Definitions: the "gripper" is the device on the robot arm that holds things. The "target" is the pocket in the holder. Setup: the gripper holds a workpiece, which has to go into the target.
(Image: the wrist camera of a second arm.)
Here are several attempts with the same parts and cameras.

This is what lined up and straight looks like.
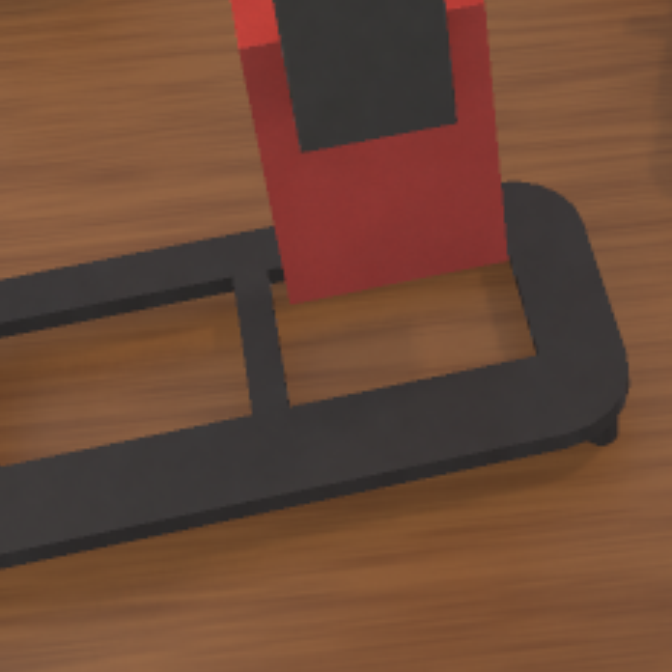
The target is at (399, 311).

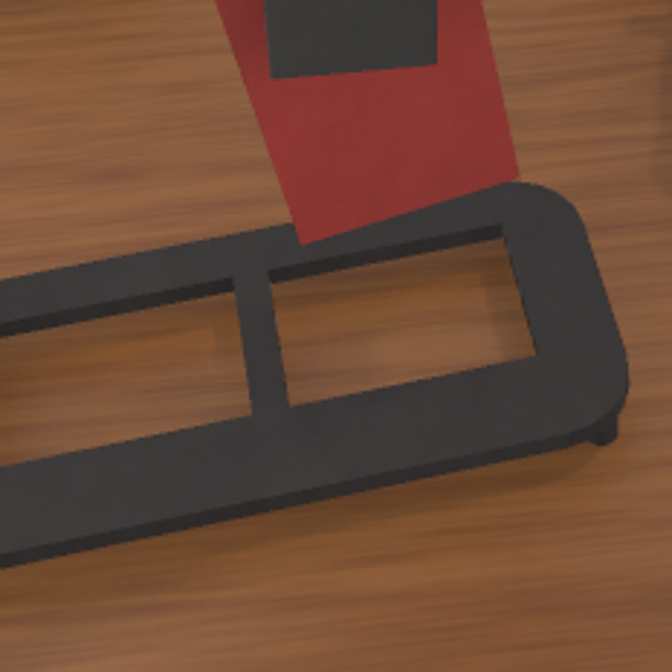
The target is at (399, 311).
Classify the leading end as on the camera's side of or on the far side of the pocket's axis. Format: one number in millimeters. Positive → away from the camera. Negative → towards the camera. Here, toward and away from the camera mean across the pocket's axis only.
+0.3
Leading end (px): (394, 156)

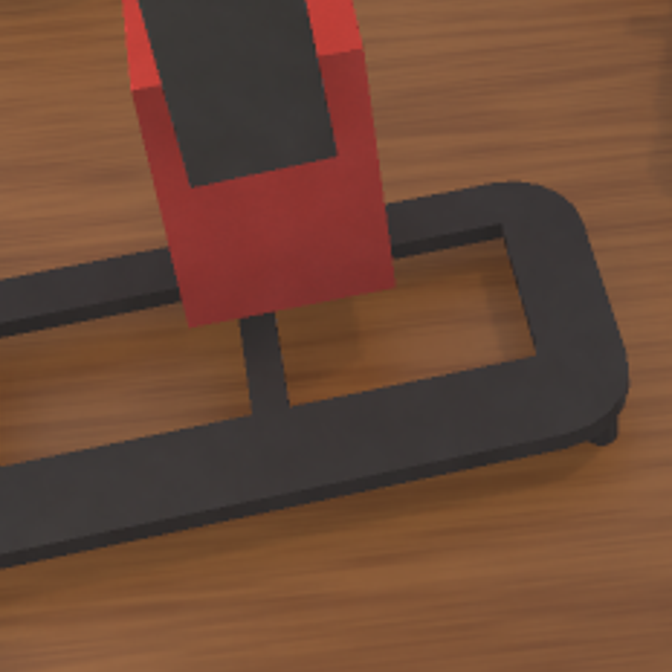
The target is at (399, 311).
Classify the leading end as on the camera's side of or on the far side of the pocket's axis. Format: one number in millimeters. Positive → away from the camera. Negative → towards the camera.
+11.5
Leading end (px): (284, 256)
